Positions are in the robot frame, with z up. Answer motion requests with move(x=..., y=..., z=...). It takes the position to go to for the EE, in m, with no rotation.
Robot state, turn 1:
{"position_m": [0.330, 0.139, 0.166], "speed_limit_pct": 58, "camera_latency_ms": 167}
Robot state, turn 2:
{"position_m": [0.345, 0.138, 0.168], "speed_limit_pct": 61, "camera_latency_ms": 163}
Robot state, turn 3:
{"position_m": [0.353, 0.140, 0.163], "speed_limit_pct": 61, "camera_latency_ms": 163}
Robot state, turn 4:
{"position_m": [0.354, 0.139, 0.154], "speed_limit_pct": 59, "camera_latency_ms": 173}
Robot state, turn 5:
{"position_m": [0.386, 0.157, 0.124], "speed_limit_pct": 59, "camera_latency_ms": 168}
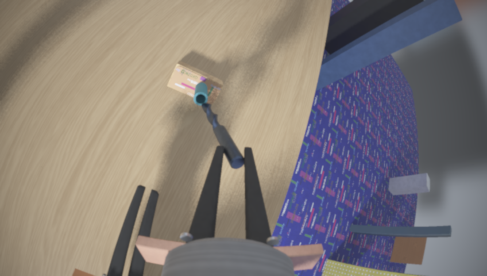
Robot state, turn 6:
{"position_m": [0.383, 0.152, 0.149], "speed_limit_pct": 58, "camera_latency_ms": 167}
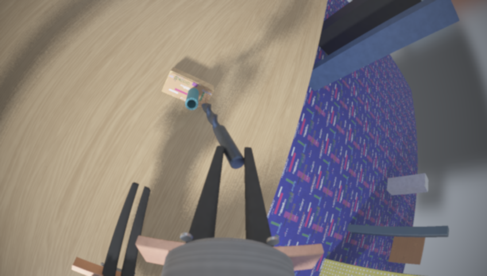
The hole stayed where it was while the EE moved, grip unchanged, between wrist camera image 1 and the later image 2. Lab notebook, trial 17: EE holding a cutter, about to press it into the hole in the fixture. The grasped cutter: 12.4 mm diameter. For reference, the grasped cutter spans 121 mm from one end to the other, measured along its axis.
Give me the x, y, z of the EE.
[0.383, 0.152, 0.149]
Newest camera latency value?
167 ms
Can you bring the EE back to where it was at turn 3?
move(x=0.353, y=0.140, z=0.163)
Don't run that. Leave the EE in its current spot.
move(x=0.383, y=0.152, z=0.149)
